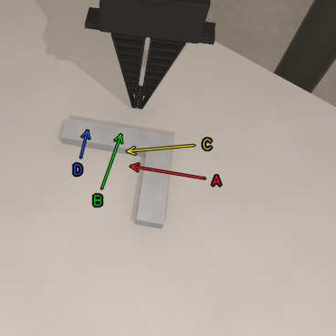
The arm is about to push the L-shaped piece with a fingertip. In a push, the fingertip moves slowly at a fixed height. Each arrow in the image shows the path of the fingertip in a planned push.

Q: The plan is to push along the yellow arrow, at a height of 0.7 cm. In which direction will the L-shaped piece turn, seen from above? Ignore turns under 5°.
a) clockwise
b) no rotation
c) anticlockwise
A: c
